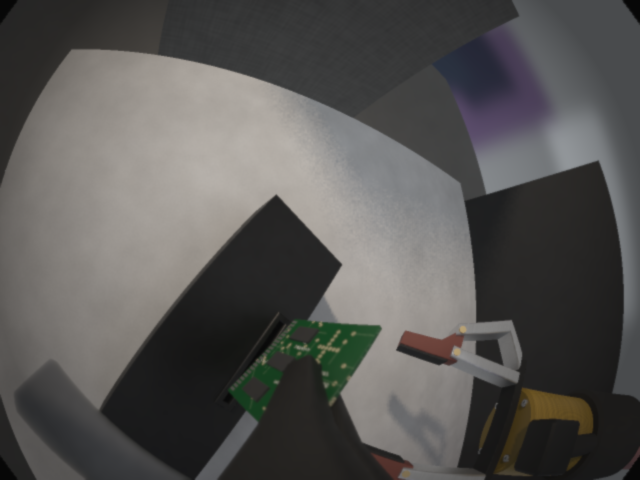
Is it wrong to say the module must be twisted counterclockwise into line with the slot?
No
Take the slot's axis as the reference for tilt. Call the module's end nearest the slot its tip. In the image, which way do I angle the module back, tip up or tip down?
Tip up
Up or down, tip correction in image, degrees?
Up 2°
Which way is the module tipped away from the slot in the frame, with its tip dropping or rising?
dropping
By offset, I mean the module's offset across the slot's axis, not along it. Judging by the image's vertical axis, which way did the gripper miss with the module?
Up
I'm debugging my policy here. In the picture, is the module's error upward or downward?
Upward
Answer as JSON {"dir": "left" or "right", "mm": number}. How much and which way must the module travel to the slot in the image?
{"dir": "left", "mm": 2.9}
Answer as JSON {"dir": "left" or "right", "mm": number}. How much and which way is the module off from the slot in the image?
{"dir": "right", "mm": 2.9}
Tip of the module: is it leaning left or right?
Left.
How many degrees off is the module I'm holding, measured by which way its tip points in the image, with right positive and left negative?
-3°
